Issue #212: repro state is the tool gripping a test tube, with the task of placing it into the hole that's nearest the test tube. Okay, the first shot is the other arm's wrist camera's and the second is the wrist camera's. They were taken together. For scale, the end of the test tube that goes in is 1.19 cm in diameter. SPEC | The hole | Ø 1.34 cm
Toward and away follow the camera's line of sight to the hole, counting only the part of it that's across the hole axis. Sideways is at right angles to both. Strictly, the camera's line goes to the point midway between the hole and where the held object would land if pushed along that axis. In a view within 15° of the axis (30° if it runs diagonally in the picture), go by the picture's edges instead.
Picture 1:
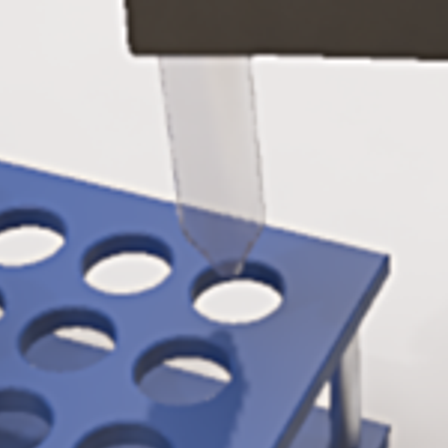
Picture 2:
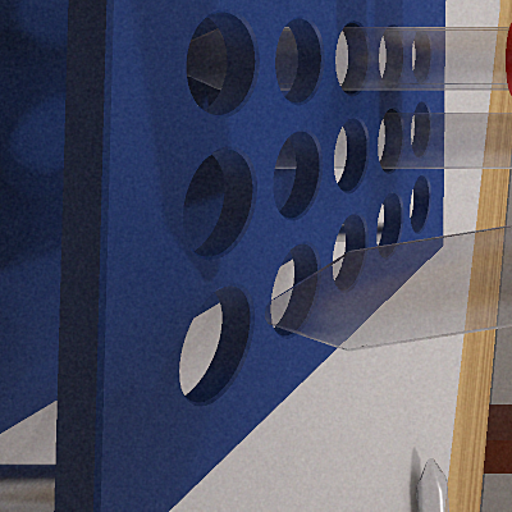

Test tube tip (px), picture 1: [228, 269]
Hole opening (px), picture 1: [237, 289]
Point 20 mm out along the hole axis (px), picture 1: [231, 179]
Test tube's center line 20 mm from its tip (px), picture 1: [217, 172]
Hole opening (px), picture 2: [220, 342]
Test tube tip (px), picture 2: [272, 312]
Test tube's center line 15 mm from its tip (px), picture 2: [386, 294]
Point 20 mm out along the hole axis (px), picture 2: [375, 342]
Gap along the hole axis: 0.0072 m
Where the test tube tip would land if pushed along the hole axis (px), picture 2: [216, 312]
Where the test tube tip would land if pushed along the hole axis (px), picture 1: [230, 308]

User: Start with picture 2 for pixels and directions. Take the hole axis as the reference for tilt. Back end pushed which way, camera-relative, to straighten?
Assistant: Away from the camera.

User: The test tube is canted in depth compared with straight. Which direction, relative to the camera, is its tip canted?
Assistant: Away from the camera

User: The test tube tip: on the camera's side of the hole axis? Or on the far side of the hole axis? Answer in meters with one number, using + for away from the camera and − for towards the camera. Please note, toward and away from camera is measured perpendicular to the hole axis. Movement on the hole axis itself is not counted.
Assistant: -0.0026

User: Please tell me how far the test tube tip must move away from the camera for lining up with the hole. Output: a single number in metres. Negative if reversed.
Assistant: 0.0026

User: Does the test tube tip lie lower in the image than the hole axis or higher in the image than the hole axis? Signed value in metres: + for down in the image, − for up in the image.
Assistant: -0.0035

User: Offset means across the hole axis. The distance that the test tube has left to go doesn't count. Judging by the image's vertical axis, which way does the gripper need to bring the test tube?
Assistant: Down

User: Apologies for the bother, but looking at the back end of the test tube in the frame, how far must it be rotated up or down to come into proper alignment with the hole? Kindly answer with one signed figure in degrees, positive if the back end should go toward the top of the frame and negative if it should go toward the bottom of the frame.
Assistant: -7.8°

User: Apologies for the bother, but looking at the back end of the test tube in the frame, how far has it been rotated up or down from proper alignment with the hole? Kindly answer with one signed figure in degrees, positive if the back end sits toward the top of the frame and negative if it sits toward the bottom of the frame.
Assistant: +7.8°

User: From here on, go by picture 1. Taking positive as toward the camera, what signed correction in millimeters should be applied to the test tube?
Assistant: -4.2 mm

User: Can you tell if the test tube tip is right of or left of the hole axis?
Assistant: Left

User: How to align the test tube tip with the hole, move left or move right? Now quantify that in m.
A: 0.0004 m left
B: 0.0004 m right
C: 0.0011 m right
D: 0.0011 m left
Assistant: C
